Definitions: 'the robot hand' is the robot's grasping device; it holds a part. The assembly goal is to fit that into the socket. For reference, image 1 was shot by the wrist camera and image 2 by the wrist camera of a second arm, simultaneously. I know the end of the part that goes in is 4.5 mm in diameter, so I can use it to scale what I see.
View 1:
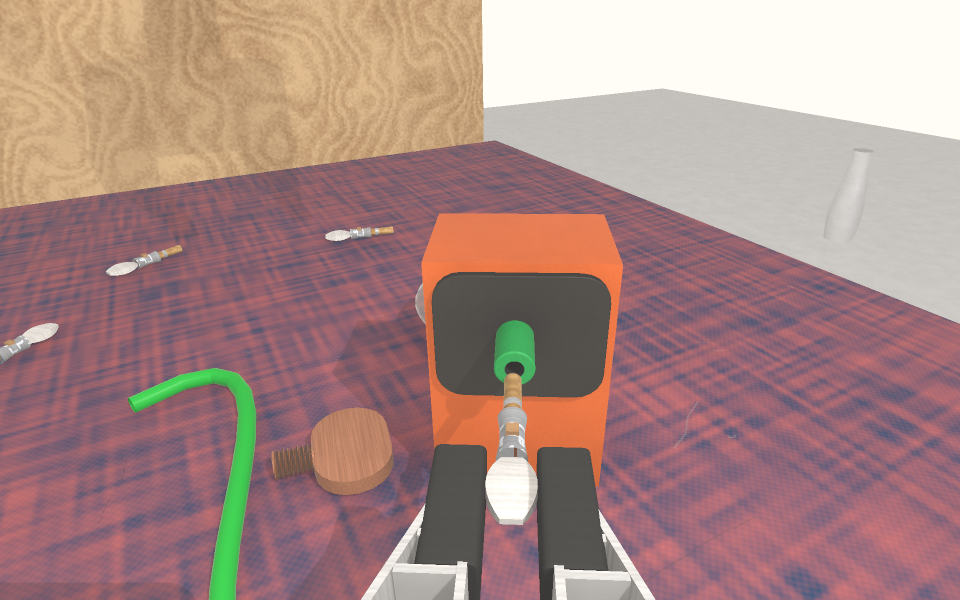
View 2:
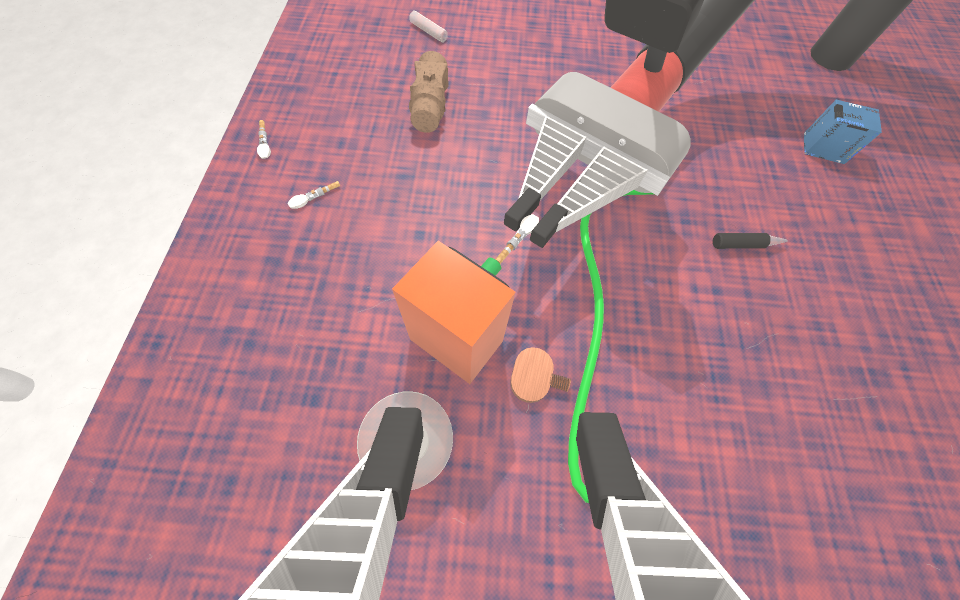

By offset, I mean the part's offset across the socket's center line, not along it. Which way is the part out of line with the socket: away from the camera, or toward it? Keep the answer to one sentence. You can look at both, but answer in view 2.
It is out of line away from the camera.
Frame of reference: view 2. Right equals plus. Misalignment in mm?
1 mm
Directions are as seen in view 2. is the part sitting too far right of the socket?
yes
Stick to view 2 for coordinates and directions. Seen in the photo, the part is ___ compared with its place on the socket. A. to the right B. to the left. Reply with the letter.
A
